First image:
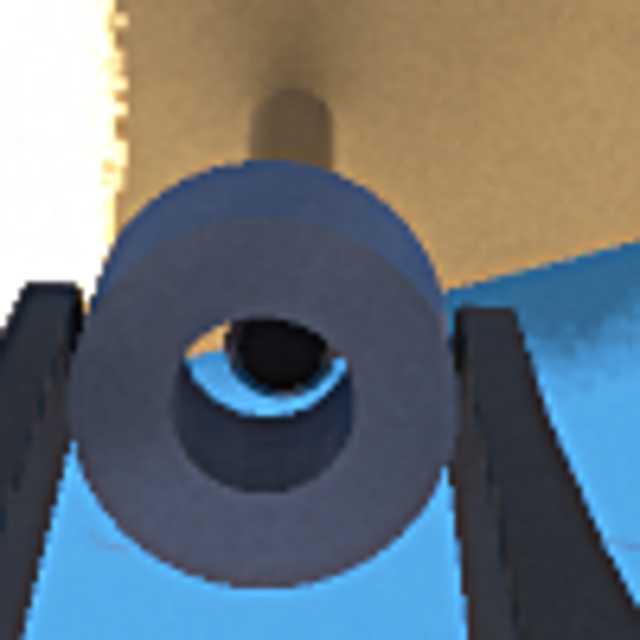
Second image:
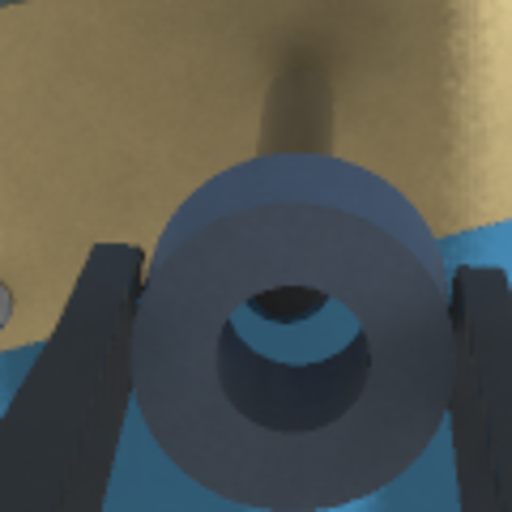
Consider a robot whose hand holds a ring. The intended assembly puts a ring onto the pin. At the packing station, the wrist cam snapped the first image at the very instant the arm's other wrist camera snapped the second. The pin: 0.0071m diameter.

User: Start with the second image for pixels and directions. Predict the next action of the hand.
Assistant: It's lined up and straight, so push it straight on.
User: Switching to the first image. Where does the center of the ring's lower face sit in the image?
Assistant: (267, 333)
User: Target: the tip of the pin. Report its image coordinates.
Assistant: (281, 349)
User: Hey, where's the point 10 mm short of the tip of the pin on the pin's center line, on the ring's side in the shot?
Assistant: (279, 407)
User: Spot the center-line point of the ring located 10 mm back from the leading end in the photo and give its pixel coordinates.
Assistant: (263, 389)
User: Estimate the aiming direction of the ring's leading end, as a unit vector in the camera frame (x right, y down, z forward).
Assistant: [0.00, -0.17, 0.98]
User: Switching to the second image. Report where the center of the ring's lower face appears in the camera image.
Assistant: (297, 296)
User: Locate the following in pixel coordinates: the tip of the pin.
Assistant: (285, 281)
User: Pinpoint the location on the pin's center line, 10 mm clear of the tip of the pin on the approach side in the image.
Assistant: (281, 329)
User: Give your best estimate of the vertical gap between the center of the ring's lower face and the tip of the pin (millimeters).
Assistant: 0.2
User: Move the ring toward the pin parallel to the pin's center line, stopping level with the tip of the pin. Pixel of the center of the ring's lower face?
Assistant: (297, 295)
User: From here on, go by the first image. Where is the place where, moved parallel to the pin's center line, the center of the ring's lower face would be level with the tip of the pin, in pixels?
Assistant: (267, 332)
